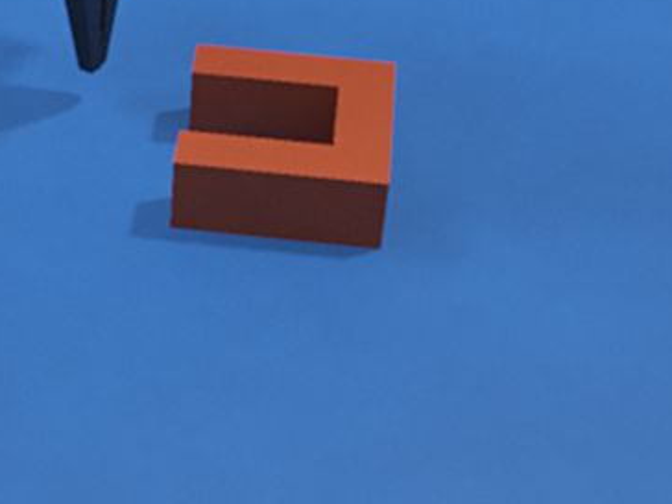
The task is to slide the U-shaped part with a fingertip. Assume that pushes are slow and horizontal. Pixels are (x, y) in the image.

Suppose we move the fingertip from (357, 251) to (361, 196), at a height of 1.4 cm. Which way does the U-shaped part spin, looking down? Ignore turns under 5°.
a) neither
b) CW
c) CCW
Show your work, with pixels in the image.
In the image, it goes mostly up.
The center of mass is at (301, 144).
The push's line passes right of the center of mass.
Pushing up, right of the center of mass, turns it counterclockwise.
Answer: c
